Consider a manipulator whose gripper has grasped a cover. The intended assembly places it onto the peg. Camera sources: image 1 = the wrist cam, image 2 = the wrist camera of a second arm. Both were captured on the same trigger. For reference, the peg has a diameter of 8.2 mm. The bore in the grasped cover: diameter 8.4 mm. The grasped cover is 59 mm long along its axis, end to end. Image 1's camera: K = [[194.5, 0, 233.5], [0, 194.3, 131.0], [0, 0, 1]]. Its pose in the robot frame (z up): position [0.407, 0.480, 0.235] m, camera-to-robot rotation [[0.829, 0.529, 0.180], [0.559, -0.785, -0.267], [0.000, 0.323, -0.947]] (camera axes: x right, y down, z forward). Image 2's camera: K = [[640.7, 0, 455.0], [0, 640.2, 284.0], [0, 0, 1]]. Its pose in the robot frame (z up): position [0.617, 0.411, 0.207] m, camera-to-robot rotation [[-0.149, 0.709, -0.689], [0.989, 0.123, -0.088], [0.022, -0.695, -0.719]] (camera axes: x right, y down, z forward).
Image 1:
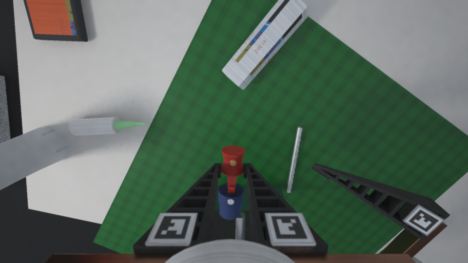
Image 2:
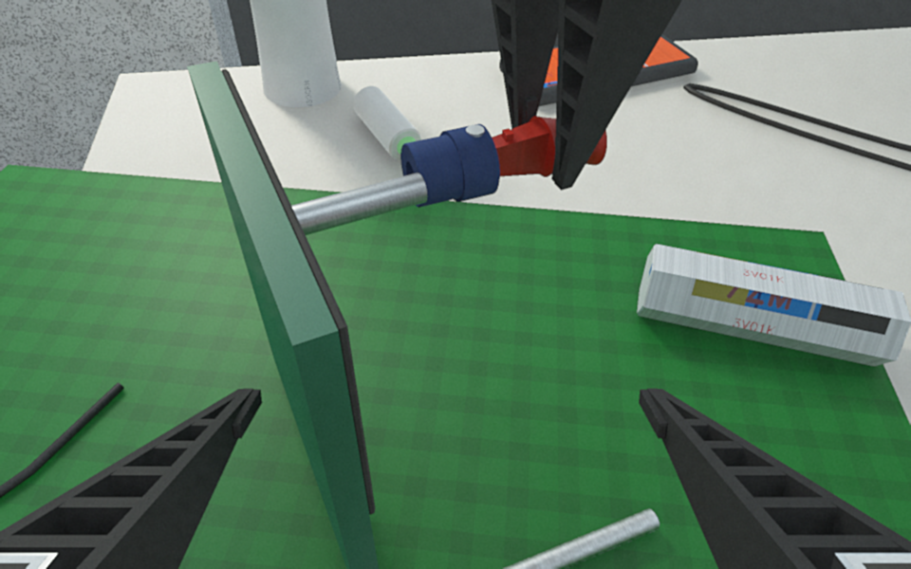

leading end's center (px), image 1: (229, 212)
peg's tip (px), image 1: (240, 214)
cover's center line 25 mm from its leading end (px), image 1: (231, 187)
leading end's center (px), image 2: (410, 175)
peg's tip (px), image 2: (421, 187)
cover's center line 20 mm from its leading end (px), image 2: (475, 161)
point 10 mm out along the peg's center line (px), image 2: (454, 178)
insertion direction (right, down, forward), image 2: [-0.90, 0.29, -0.31]
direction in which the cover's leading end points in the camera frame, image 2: [-0.93, 0.26, -0.28]
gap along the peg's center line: 1 mm
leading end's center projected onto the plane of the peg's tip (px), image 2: (408, 176)
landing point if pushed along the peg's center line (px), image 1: (229, 212)
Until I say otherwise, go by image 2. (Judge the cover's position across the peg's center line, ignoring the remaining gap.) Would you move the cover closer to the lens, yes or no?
Yes
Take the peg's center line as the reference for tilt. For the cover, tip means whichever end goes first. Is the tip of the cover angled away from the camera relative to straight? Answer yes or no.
yes
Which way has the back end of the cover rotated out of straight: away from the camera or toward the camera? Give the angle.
Toward the camera, 2°
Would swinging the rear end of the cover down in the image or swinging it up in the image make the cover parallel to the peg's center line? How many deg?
2 degrees up
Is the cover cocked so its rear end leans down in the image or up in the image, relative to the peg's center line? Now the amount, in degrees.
2 degrees down
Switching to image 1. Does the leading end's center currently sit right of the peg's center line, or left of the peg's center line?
left
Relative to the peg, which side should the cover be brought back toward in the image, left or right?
Right
